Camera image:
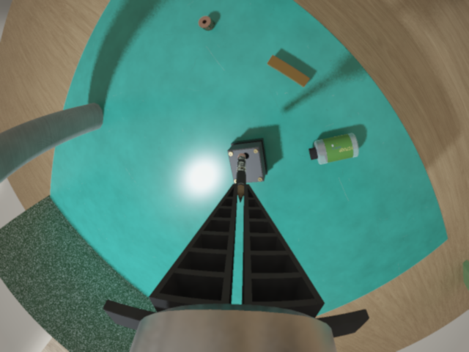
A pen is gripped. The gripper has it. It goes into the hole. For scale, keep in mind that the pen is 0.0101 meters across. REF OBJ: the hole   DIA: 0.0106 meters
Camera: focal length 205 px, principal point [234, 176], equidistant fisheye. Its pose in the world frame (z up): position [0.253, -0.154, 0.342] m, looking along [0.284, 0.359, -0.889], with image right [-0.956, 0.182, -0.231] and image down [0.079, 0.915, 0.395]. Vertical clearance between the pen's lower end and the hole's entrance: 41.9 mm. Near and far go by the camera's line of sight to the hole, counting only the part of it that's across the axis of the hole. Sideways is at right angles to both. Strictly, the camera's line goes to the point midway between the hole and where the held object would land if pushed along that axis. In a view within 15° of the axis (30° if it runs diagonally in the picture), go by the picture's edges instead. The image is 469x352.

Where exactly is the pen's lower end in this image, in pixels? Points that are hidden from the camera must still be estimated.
[241, 156]
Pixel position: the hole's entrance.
[245, 155]
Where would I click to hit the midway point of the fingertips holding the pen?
[240, 192]
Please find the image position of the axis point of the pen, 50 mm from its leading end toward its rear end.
[241, 171]
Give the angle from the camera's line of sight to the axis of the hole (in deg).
21°
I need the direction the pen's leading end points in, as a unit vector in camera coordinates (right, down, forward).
[0.04, -0.42, 0.91]
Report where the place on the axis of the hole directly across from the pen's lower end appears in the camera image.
[240, 165]
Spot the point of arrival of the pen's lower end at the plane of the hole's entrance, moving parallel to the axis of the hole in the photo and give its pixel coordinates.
[247, 147]
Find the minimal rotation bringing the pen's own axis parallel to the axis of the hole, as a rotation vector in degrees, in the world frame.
[3, 11, 0]
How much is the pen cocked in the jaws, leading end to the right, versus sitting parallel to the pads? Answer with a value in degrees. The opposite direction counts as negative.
0
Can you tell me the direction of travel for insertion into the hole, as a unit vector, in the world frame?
[0.00, 0.00, -1.00]
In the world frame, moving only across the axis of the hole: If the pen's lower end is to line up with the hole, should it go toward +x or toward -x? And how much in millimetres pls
+x, 4.4 mm
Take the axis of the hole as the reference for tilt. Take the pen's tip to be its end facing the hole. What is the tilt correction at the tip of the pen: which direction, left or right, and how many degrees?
Right, 10°
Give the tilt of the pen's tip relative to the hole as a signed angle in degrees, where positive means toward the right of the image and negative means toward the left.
-10°
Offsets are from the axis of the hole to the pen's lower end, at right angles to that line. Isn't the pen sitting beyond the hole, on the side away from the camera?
No
